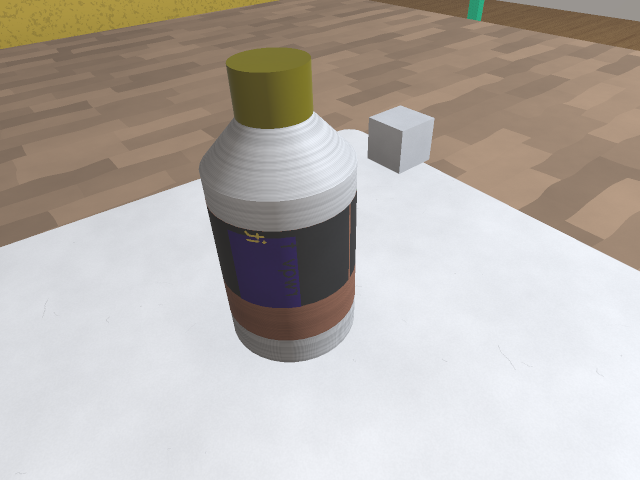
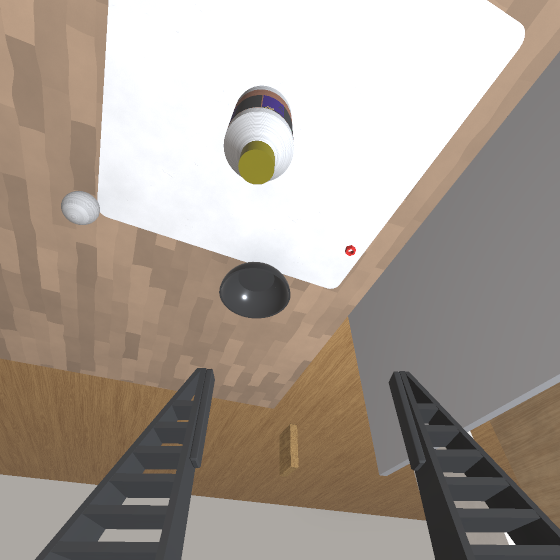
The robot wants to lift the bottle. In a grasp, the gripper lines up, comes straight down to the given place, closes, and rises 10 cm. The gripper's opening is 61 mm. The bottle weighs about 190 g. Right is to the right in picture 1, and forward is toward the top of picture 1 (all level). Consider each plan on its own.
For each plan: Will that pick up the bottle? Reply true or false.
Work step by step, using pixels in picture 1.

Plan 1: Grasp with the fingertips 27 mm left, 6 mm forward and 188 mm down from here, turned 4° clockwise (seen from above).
Open fingertips: [205, 63] and [343, 95]
Their height above the table: 116 mm
Way in: clear.
The fingers overlap it by 6 mm from their tips.
Width at the pads: 27 mm
Once gripped, the pads press on it head-on.
Weight: about 190 g
Center of mass: [285, 231], 2 mm horizontally from the middle of where it's gripped
The pads can hold that.
Answer: true

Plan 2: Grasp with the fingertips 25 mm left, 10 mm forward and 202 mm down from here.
Open fingertips: [215, 97] and [353, 128]
Their height above the table: 102 mm
Way in: clear.
The fingers overlap it by 19 mm from their tips.
Width at the pads: 27 mm
Once gripped, the pads press on it head-on.
Weight: about 190 g
Center of mass: [285, 231], 3 mm horizontally from the middle of where it's gripped
The pads can hold that.
Answer: true
